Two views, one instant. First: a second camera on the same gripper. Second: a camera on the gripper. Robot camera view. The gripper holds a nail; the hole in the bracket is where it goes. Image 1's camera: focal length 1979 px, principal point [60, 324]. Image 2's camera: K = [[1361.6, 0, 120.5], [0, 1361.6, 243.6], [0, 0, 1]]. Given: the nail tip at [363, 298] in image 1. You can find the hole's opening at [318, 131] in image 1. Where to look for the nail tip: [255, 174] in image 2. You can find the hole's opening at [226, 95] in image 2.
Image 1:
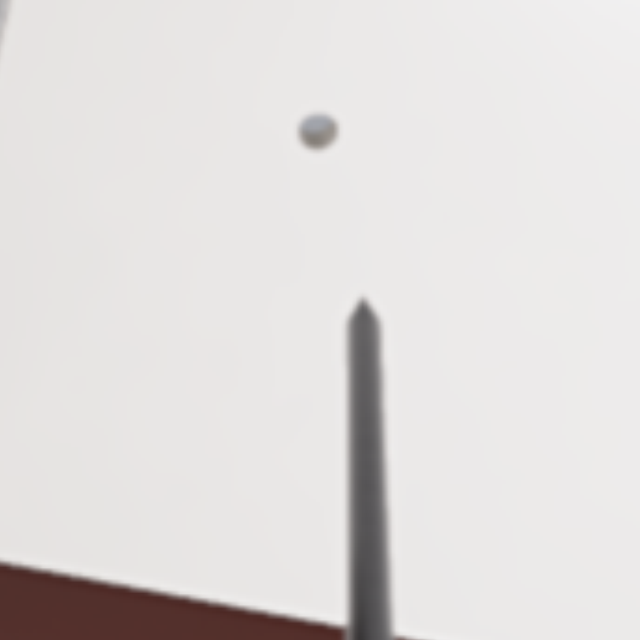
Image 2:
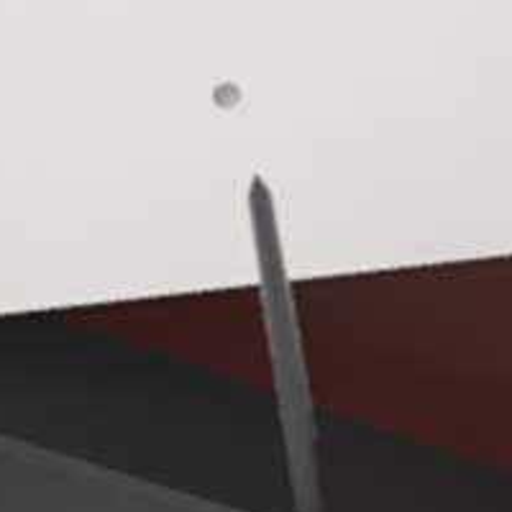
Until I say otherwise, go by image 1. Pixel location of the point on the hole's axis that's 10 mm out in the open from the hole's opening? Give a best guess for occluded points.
[331, 191]
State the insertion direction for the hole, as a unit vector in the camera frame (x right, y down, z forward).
[0.01, -0.52, 0.86]
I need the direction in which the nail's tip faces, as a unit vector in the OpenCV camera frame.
[0.12, -0.50, 0.85]
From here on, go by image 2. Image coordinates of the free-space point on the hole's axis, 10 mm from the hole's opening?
[232, 136]
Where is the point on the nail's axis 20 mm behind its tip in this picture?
[278, 307]
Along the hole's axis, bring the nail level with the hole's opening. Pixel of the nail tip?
[241, 81]
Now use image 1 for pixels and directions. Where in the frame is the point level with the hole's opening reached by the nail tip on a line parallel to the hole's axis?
[330, 156]
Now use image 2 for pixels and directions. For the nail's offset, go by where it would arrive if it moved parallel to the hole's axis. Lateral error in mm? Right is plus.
1.8 mm
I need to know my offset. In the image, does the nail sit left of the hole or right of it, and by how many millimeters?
Right of it, 1.8 mm
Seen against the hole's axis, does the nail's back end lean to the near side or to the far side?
Far side
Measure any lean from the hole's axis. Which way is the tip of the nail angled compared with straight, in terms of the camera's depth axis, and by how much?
Toward the camera, 6°
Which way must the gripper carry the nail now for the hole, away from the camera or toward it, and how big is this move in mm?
Away from the camera, 1.5 mm.
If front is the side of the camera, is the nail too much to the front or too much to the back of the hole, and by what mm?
Too much to the front, 1.5 mm.
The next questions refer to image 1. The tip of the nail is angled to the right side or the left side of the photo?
It is angled to the right side.
